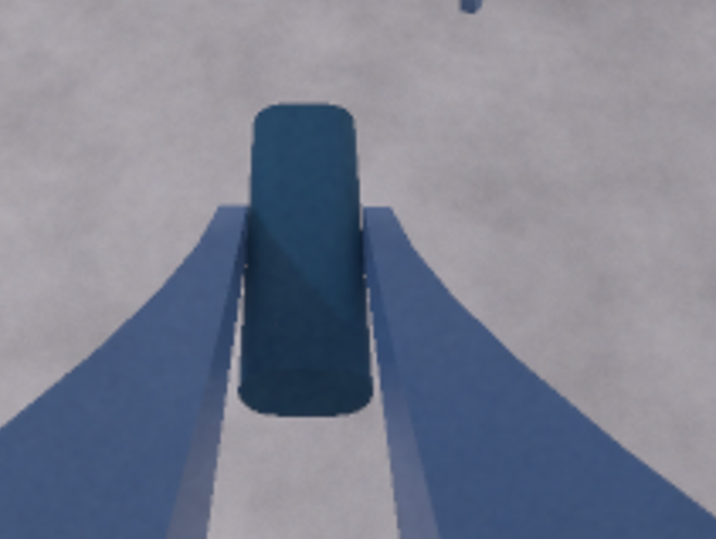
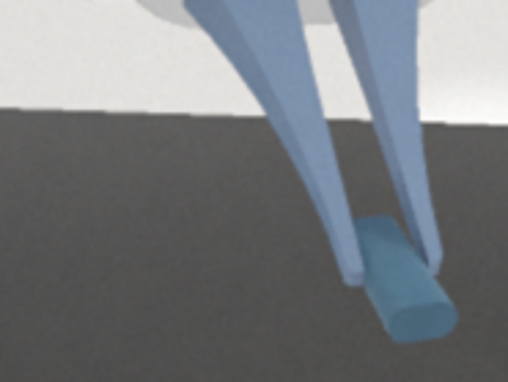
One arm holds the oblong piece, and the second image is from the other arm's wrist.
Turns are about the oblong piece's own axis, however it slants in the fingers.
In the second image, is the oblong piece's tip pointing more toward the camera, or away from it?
Toward
